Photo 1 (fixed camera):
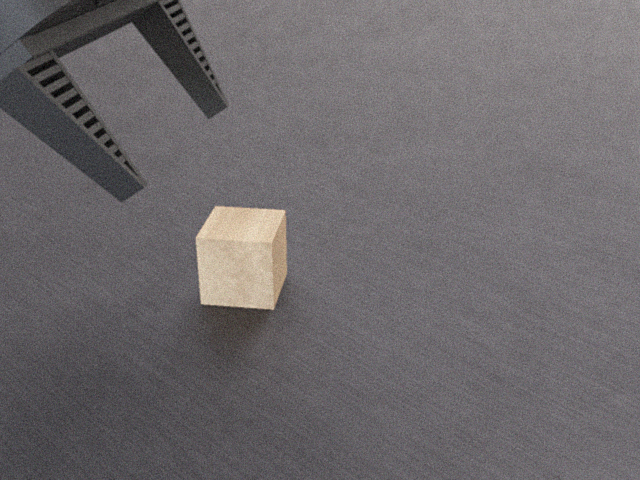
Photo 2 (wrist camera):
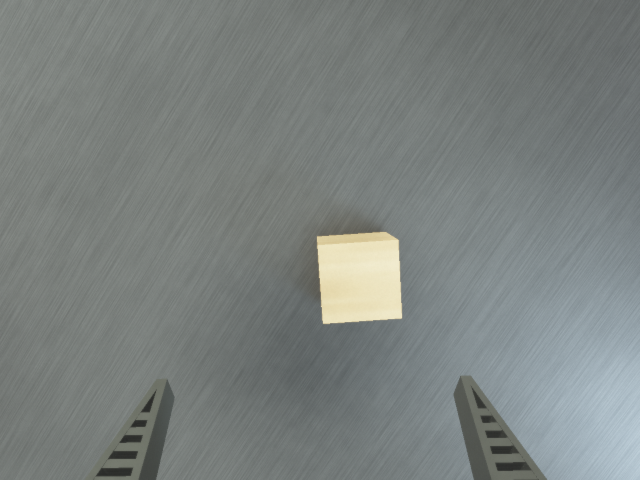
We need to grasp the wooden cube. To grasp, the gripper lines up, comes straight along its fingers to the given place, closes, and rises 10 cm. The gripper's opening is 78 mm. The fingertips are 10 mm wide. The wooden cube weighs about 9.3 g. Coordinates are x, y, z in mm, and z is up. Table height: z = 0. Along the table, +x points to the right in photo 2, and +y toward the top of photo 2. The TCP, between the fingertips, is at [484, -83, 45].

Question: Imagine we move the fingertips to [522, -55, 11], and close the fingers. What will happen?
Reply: It's held firmly, and lifts cleanly.

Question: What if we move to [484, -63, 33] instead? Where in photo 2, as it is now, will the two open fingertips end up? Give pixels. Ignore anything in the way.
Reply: [181, 306] and [446, 303]

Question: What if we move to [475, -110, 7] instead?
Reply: [182, 415] and [397, 412]

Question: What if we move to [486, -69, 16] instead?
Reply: [203, 310] and [437, 308]
